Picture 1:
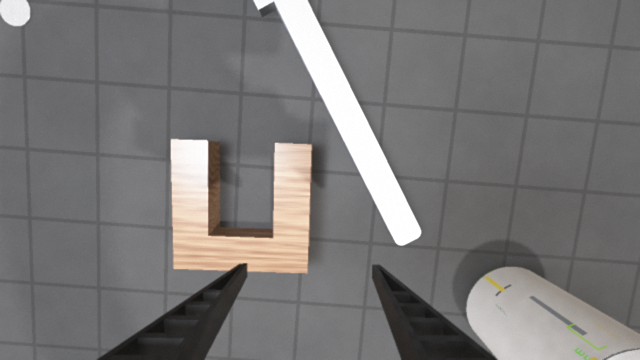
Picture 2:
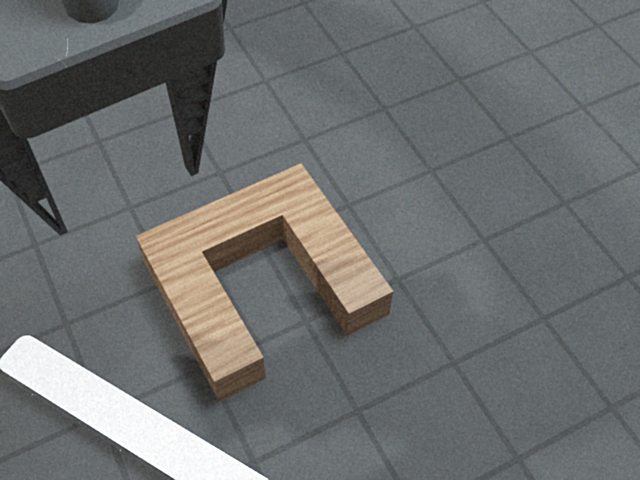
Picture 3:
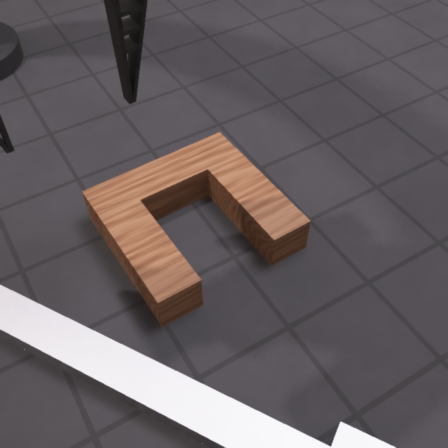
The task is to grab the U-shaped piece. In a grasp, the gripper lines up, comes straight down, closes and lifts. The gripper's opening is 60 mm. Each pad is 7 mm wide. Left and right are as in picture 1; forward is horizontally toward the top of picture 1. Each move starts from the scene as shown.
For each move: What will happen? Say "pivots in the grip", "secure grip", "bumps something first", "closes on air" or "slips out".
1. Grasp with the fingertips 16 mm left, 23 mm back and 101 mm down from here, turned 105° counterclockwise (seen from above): bumps something first
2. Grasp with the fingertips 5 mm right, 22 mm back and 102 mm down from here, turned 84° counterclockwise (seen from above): closes on air
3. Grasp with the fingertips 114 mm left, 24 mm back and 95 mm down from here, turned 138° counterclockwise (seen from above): slips out
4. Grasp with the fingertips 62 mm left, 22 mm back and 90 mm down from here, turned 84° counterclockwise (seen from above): secure grip
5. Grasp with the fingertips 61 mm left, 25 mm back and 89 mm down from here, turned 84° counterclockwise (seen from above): secure grip
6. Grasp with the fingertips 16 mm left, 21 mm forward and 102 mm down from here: secure grip
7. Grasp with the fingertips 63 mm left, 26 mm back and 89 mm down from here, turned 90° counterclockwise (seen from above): secure grip
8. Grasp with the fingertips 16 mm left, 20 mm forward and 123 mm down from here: bumps something first
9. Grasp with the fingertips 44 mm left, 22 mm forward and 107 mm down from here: bumps something first
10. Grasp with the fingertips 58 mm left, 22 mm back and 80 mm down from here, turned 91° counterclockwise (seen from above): closes on air
